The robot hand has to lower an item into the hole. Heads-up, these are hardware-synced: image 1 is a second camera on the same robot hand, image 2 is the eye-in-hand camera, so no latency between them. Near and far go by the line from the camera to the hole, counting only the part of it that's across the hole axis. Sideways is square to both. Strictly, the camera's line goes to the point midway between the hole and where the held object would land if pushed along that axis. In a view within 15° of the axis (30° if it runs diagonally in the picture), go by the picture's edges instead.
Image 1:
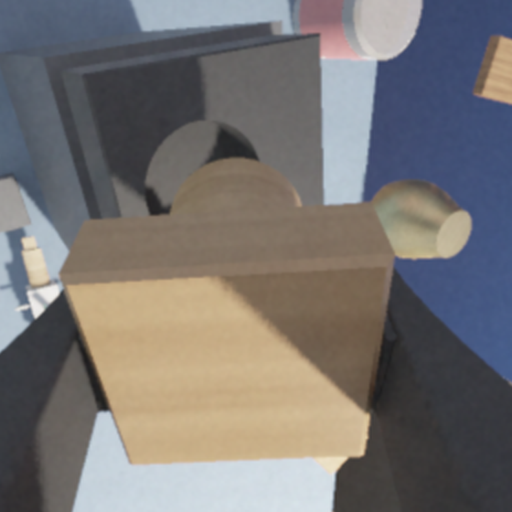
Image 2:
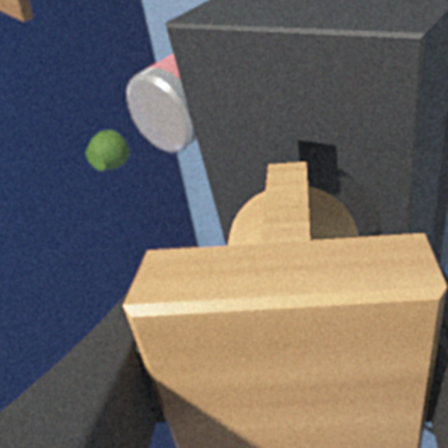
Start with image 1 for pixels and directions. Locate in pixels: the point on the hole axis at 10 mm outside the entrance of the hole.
(227, 199)
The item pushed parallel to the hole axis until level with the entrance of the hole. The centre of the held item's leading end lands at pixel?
(207, 202)
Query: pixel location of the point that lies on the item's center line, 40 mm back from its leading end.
(236, 354)
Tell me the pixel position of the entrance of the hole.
(206, 188)
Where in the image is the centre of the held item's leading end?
(236, 219)
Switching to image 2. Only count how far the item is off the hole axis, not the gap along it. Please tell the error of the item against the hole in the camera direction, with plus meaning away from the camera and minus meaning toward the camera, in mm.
-2.8 mm
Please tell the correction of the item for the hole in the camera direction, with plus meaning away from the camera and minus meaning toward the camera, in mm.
+2.8 mm
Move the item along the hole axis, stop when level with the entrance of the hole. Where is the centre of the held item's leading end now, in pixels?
(323, 207)
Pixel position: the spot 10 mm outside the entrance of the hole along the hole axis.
(303, 243)
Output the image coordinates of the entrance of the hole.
(323, 219)
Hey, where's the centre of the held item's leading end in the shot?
(294, 243)
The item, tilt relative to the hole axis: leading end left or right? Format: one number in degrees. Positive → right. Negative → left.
-19.0
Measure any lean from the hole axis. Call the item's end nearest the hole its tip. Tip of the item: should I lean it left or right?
Right.
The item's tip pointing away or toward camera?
away
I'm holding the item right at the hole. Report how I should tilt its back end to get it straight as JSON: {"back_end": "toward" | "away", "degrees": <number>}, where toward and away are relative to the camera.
{"back_end": "away", "degrees": 24.3}
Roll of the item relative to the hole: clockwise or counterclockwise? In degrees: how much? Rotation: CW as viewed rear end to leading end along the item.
Clockwise, 0.7°
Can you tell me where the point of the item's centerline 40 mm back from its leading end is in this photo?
(294, 378)
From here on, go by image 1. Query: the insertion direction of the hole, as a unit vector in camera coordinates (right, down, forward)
[-0.48, -0.42, 0.77]
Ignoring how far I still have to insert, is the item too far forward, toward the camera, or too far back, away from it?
It's too far back.
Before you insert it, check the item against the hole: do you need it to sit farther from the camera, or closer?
Closer
